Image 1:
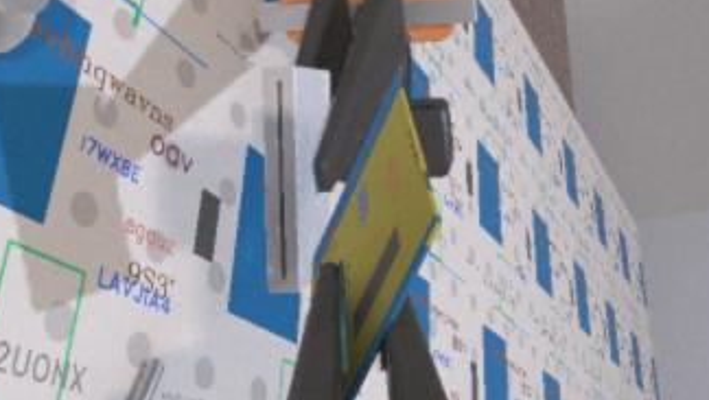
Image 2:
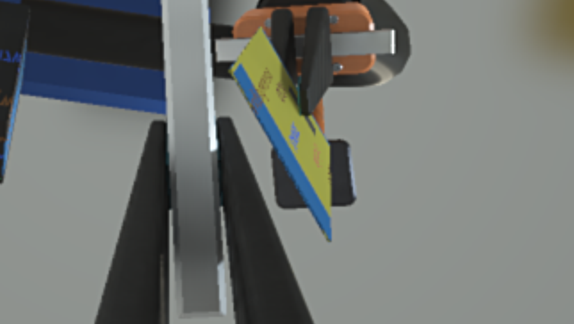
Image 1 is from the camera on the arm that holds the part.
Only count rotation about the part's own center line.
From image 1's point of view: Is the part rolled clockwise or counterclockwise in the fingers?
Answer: clockwise

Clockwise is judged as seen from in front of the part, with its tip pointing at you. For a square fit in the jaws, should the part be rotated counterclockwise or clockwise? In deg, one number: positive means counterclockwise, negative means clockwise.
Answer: -26

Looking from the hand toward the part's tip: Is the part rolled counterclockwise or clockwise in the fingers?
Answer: clockwise

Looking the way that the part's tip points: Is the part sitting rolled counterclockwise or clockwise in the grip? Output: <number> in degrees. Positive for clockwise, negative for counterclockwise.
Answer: +26
